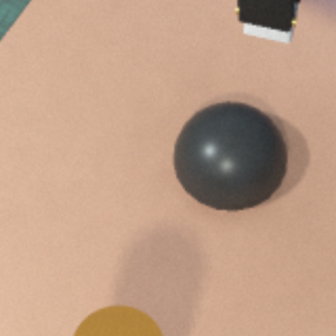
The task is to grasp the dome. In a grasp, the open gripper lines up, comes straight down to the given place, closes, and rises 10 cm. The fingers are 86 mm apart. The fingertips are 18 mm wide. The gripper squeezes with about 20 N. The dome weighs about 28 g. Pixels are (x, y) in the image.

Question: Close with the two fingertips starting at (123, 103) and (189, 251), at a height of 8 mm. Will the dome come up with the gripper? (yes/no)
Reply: no
